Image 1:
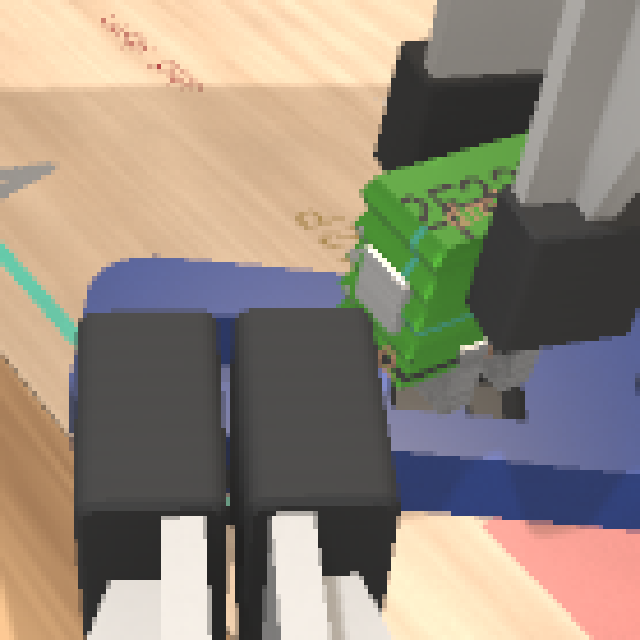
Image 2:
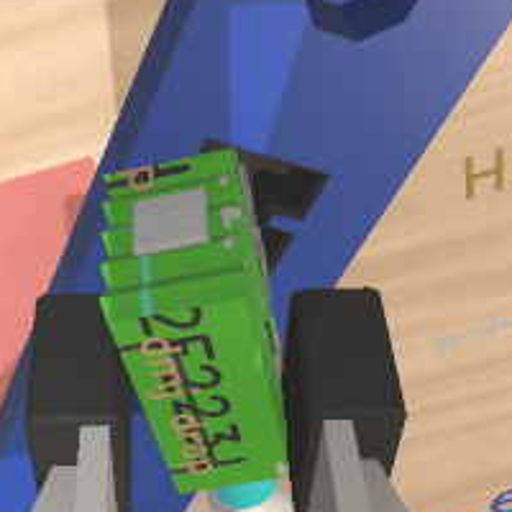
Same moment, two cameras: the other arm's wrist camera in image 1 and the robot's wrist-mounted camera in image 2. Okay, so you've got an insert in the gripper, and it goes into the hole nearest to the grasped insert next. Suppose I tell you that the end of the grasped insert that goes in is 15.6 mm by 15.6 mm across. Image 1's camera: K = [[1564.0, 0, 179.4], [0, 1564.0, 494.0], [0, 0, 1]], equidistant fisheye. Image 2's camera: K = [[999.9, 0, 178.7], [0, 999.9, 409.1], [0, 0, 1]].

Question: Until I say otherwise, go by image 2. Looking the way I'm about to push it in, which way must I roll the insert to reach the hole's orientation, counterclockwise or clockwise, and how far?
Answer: Clockwise, 36°.
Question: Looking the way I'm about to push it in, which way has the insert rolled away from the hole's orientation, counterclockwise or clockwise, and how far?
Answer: Counterclockwise, 36°.
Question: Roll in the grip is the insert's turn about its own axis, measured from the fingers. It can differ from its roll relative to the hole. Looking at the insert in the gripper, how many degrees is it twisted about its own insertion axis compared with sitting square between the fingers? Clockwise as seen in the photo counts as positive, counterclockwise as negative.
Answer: -13°
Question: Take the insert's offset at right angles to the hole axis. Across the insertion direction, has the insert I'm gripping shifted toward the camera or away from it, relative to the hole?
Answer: It has shifted toward the camera.
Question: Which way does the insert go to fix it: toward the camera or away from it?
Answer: Away from the camera, 8 mm.
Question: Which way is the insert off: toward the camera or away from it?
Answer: Toward the camera, 8 mm.
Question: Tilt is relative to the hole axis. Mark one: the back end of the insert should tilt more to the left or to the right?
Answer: right
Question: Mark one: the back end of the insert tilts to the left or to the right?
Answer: left
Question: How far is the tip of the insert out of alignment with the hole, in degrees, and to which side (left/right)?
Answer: 6 degrees, right
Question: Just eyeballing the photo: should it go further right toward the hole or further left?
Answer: It should go further right.
